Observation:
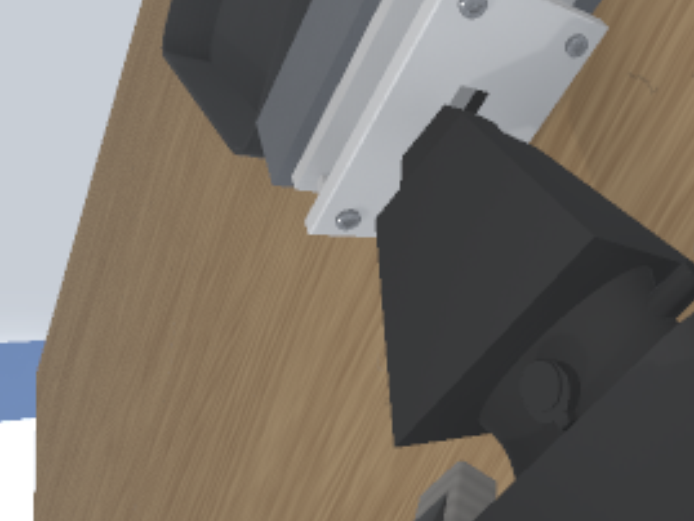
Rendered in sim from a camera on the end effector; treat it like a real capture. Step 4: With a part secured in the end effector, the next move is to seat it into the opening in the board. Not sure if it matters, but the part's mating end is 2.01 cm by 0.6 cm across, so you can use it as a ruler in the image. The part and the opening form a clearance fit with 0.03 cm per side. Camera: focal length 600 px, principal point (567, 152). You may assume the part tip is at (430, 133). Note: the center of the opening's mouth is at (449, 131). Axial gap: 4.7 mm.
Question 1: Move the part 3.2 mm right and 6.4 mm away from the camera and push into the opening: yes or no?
No. Tilt the part's tail end 3° left, pivoting on its tip. Twist it 11° counterclockwise, as seen from its tail end. Then make that move, and push it straight in.
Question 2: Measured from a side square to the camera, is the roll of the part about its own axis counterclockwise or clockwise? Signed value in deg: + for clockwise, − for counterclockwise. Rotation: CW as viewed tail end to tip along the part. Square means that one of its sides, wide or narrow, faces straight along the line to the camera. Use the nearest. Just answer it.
-28
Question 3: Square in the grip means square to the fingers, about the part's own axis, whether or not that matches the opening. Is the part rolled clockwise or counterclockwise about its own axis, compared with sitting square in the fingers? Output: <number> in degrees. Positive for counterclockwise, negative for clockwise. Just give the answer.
0
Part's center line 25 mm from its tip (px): (492, 232)
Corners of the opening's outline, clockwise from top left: (461, 85), (489, 92), (439, 172), (410, 168)
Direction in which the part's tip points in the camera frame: [-0.51, -0.63, 0.58]
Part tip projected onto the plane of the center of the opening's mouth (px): (422, 117)
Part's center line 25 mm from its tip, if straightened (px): (485, 236)
